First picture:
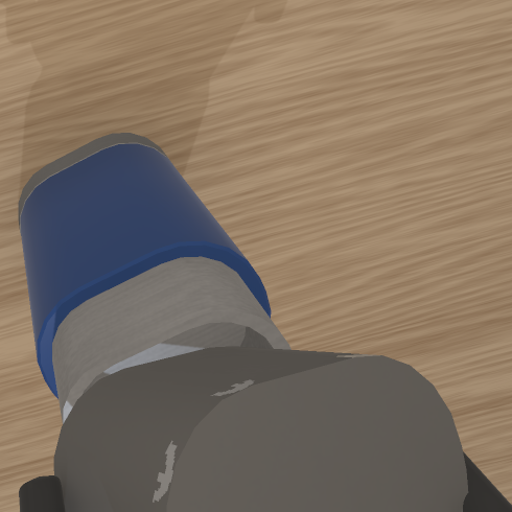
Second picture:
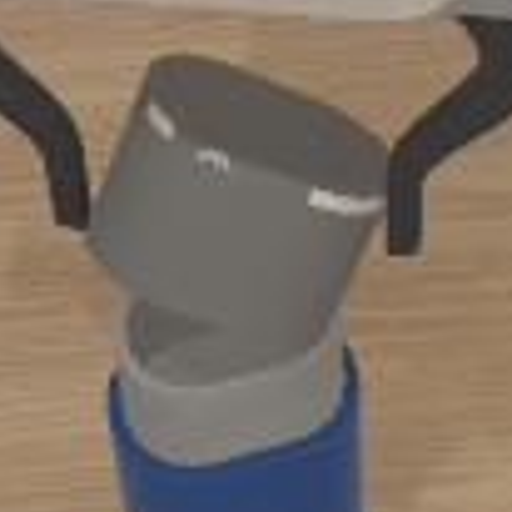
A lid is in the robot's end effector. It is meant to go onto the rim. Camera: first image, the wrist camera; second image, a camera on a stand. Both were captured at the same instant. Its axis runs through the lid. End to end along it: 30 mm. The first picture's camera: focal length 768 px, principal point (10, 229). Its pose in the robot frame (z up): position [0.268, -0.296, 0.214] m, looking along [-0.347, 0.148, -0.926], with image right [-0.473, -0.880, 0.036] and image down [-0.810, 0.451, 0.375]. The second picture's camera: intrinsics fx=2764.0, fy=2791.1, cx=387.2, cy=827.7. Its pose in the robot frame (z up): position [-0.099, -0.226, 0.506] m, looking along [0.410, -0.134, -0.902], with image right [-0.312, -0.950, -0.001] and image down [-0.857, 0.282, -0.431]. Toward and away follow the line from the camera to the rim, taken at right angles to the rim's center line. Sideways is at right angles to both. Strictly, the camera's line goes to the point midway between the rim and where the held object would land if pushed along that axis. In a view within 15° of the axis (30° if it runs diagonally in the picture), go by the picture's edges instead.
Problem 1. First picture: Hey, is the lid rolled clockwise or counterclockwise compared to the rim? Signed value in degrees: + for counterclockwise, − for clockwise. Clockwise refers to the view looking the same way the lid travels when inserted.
-23

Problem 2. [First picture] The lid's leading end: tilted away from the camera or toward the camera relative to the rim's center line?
away

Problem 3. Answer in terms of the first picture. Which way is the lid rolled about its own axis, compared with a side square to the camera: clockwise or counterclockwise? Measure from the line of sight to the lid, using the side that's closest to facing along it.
counterclockwise

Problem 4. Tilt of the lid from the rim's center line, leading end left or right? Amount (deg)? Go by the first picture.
28° left

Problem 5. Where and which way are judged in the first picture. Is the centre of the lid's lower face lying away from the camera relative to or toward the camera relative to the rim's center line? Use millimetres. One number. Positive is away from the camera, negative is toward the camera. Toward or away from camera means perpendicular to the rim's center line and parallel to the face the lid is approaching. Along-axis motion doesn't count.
+0.4

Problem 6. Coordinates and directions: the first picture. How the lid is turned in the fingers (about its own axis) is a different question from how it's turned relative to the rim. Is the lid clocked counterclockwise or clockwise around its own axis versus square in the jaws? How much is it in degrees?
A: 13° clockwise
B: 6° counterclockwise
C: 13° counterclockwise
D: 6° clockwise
B
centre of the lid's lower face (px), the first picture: (185, 460)
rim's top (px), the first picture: (180, 402)
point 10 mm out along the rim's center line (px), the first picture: (195, 439)
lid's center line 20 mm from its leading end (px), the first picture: (272, 487)
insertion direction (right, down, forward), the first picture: [-0.04, -0.38, 0.93]
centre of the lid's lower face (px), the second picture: (207, 277)
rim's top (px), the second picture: (226, 319)
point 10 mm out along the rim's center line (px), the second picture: (223, 284)
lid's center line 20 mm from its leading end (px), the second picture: (250, 178)
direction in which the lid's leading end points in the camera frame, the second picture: [-0.40, 0.70, 0.59]
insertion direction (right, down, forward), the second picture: [0.00, 0.43, 0.90]
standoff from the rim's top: 13.4 mm
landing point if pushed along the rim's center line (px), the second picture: (212, 323)
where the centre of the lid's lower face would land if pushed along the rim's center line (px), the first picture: (166, 409)
